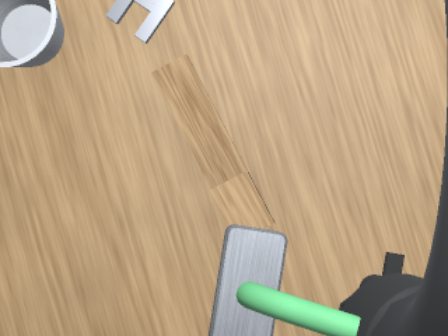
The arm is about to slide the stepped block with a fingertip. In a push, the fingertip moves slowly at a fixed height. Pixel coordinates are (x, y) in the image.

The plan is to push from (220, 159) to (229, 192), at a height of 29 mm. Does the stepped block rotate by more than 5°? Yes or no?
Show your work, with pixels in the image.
In the image, it goes mostly down.
The center of mass is at (224, 169).
The push's line passes through the center of mass.
Pushing down, through the center of mass, slides it with almost no turn.
Answer: No
